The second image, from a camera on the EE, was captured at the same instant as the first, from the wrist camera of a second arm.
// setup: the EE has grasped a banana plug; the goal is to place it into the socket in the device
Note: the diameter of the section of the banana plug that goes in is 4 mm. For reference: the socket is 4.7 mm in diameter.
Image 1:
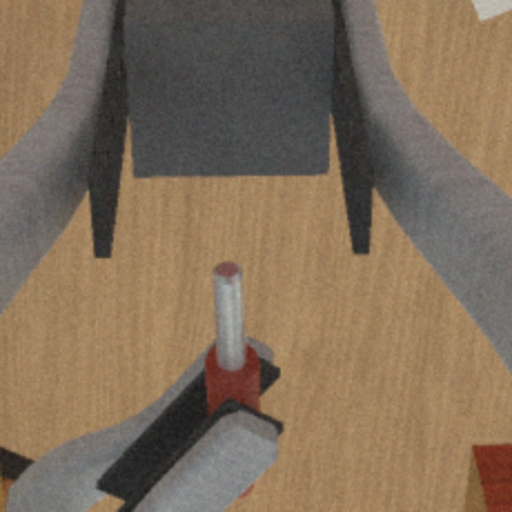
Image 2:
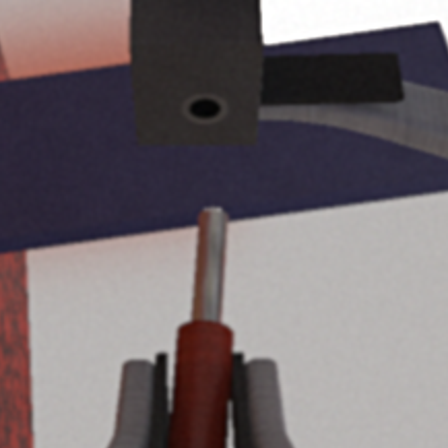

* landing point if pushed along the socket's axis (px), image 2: (212, 94)

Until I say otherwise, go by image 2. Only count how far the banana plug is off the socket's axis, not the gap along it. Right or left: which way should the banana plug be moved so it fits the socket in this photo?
left

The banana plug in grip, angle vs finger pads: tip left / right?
right
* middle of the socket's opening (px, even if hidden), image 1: (250, 134)

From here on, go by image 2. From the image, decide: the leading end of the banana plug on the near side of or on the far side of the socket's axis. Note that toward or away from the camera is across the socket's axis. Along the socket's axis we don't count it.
near side

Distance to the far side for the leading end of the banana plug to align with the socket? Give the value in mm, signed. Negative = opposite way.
3.0
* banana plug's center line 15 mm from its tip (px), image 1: (231, 347)
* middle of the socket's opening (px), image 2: (204, 108)
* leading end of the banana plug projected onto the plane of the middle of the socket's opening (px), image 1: (225, 140)
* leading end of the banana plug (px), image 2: (213, 213)
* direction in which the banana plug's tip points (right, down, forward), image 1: [-0.03, -0.84, -0.55]

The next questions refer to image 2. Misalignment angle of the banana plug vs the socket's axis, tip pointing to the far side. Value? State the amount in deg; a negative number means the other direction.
-1
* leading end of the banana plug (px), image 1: (227, 269)
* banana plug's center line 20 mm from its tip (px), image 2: (204, 347)
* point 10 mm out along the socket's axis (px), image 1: (250, 199)

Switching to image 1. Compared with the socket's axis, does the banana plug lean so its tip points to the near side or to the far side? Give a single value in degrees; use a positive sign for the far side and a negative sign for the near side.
-4

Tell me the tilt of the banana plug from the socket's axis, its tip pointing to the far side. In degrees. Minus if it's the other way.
-4
